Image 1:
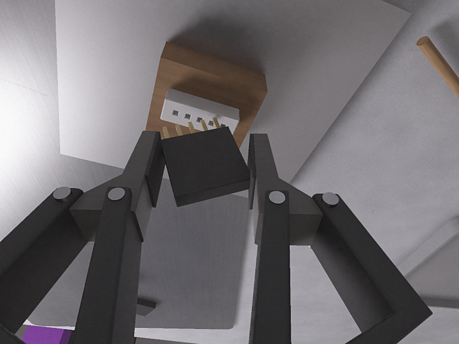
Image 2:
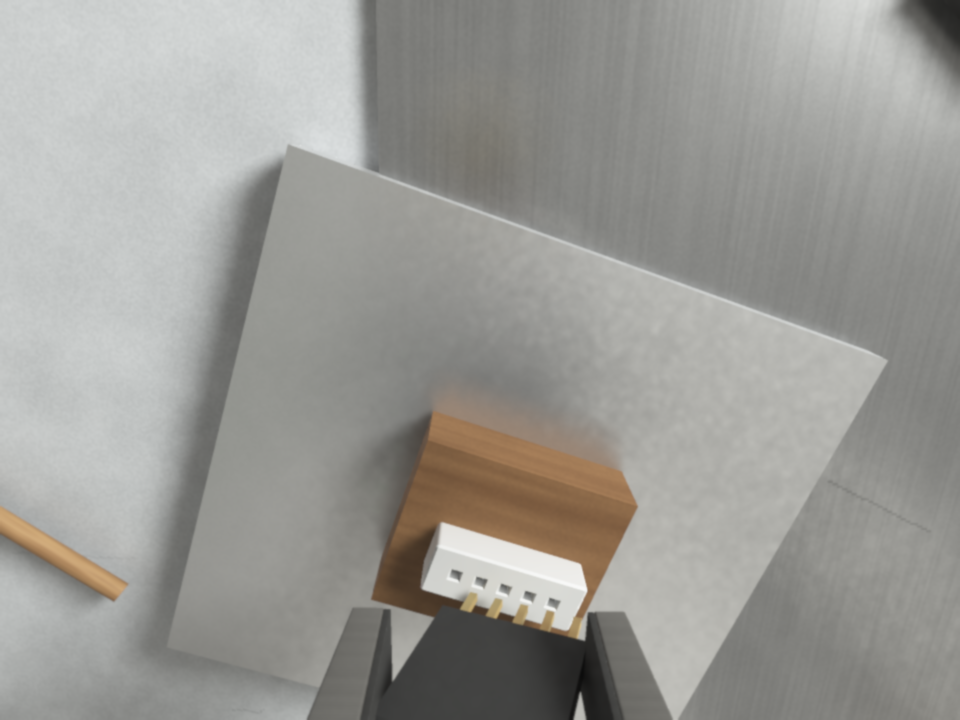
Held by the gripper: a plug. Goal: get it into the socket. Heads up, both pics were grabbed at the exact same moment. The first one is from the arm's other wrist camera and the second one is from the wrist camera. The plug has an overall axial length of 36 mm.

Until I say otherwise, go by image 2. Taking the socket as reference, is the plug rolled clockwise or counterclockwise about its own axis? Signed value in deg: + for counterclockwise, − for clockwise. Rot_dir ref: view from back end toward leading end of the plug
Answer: +18
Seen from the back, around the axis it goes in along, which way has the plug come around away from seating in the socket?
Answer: Counterclockwise
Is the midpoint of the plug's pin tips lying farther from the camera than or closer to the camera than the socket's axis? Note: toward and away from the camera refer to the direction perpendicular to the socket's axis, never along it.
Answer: Farther
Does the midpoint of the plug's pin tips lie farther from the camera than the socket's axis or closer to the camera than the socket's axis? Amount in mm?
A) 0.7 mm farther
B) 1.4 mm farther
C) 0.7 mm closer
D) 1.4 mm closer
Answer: B
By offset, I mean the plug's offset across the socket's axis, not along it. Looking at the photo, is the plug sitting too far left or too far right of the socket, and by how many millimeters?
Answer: Too far right, 3.6 mm
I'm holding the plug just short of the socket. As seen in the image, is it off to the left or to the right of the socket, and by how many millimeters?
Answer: To the right, 3.6 mm
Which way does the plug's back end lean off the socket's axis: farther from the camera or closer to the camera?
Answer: Closer
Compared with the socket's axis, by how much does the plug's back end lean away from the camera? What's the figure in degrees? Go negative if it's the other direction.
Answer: -8
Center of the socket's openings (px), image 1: (199, 120)
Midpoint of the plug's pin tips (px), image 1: (189, 123)
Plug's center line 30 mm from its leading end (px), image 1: (210, 180)
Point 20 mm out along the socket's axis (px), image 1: (195, 152)
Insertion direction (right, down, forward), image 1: [0.01, -0.70, 0.71]
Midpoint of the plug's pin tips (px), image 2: (524, 608)
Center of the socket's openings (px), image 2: (504, 590)
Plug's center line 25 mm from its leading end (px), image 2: (482, 704)
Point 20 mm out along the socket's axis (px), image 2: (508, 672)
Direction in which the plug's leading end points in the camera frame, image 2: [0.32, -0.19, 0.93]
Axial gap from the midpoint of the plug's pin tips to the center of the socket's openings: 3.8 mm
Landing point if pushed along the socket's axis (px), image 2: (522, 594)
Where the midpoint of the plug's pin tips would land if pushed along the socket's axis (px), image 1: (190, 117)
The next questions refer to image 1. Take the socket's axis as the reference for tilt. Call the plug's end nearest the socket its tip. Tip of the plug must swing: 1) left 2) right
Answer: 2
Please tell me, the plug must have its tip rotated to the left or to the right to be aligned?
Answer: To the right.
